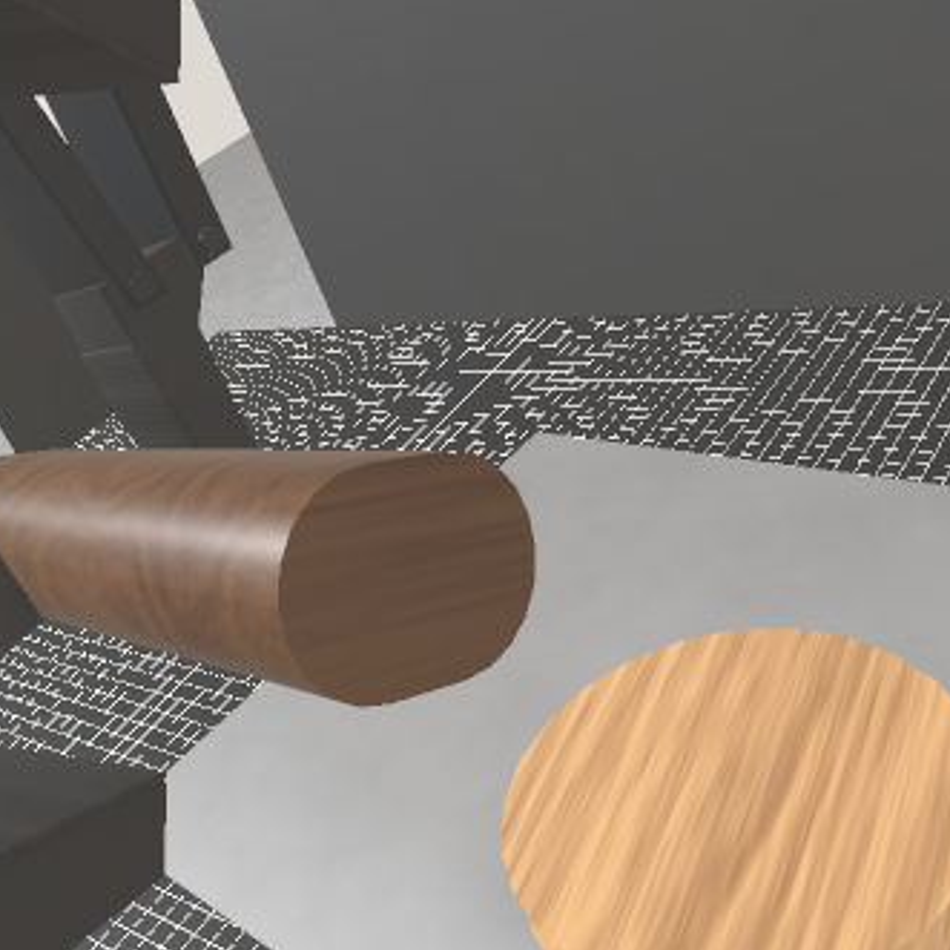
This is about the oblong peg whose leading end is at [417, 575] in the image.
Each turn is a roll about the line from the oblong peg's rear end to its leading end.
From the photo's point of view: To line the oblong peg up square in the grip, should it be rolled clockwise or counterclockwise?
Counterclockwise

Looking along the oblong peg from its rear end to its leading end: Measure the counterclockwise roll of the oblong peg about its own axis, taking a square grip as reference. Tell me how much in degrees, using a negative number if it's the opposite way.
27

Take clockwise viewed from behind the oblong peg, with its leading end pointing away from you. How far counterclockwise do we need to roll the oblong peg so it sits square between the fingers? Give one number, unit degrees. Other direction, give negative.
-27
